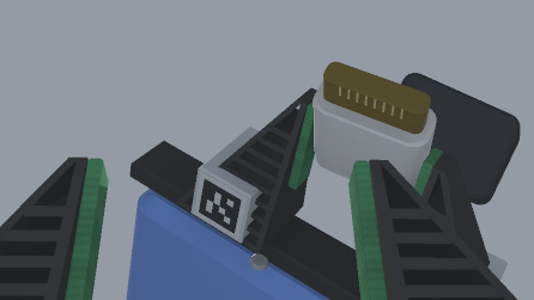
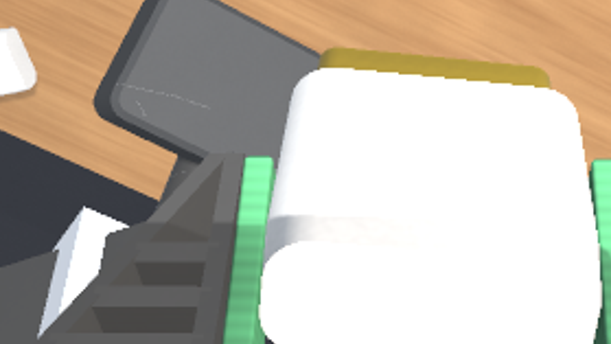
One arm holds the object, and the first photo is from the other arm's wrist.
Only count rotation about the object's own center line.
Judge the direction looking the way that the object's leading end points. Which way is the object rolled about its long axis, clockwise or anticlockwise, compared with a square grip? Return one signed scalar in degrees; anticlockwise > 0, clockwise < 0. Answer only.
-5.8
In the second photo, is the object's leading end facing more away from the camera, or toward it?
away
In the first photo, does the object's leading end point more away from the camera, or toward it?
toward
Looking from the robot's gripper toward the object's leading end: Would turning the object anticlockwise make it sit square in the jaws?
yes
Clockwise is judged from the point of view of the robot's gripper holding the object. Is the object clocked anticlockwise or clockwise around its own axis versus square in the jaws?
clockwise
